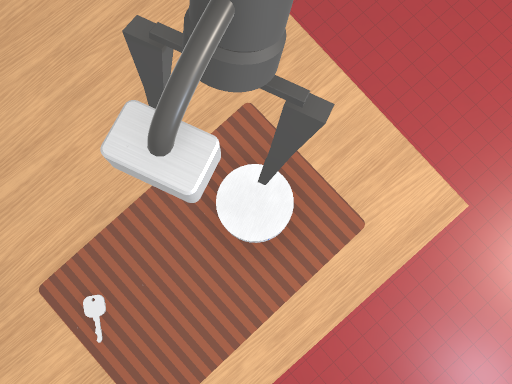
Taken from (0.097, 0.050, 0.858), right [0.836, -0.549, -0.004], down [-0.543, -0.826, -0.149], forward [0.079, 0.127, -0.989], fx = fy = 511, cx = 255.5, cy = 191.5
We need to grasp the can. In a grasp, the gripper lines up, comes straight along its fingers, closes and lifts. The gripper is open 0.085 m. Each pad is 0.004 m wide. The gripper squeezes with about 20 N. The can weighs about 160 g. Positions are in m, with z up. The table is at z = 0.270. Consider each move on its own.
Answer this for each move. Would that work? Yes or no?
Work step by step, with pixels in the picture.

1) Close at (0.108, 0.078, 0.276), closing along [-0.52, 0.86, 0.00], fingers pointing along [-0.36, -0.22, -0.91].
Open fingertips: (218, 226) and (286, 259)
Their height above the table: 0.006 m
Way in: a finger hits the can at (222, 212).
Answer: No

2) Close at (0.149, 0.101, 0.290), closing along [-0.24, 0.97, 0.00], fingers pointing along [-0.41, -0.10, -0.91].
Open fingertips: (244, 179) and (299, 230)
Their height above the table: 0.020 m
Way in: a finger hits the can at (248, 170).
Answer: No
